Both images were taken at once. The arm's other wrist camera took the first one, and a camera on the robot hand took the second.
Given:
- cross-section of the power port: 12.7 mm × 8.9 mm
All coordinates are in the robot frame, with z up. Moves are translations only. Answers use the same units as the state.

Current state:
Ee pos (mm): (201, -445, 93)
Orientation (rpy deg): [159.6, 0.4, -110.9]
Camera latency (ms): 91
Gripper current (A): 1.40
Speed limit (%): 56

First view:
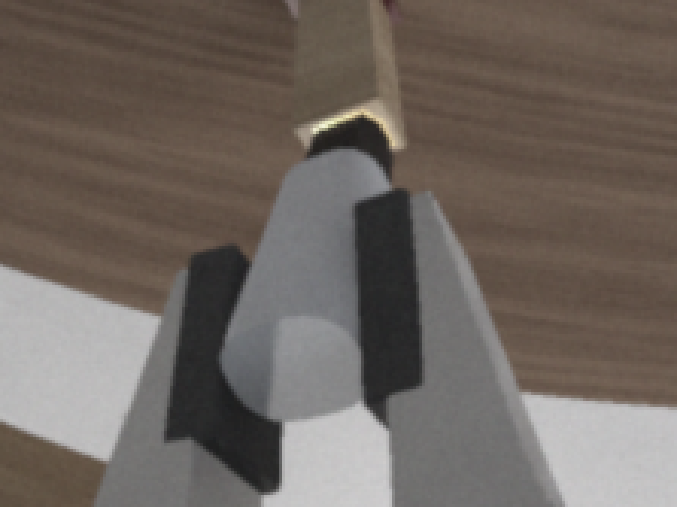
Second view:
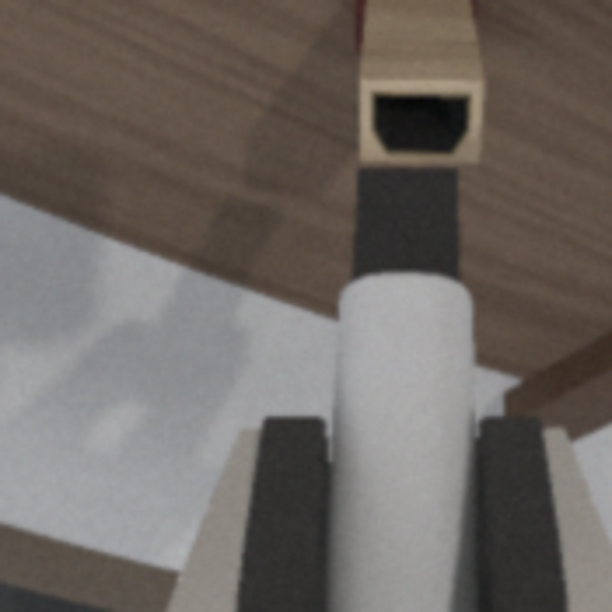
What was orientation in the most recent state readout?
[159.6, 0.4, -110.9]
